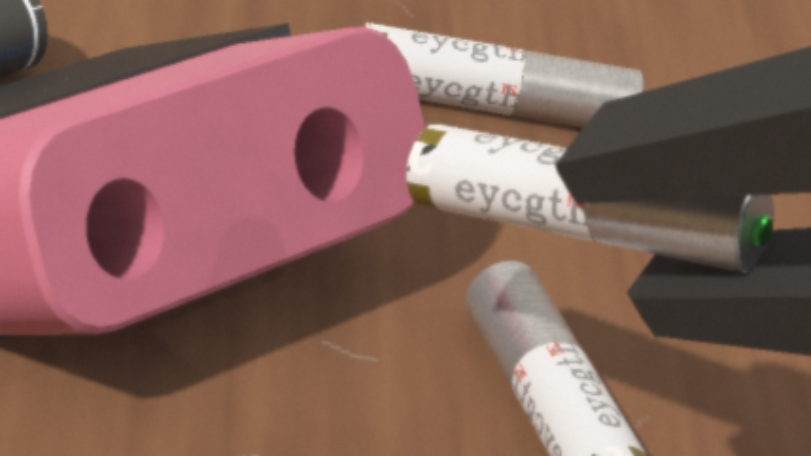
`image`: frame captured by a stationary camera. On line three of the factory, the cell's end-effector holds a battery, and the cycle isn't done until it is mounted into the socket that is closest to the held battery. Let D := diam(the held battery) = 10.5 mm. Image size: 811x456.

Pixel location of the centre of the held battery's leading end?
(425, 164)

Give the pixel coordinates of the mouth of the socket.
(329, 154)

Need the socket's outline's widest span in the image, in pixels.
95 px

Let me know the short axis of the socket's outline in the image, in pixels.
68 px

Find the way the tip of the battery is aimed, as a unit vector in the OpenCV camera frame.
[-0.76, -0.19, 0.62]

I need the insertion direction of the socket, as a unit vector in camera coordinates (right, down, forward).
[-0.58, 0.04, 0.81]

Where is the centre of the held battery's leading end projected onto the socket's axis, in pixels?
(442, 144)

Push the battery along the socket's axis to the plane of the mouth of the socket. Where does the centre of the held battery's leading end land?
(312, 173)

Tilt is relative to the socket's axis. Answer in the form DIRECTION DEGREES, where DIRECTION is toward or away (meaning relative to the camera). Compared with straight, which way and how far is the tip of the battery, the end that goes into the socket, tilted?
toward 14.1

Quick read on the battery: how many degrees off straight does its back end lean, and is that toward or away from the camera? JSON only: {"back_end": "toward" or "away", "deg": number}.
{"back_end": "away", "deg": 14.1}

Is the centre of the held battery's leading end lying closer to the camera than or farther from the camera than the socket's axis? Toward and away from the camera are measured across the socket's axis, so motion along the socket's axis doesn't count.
closer

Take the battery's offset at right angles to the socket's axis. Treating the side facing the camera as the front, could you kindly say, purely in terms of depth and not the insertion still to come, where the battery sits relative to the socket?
In front of it

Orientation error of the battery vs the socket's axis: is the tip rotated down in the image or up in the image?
up

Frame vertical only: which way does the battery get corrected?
Toward the top
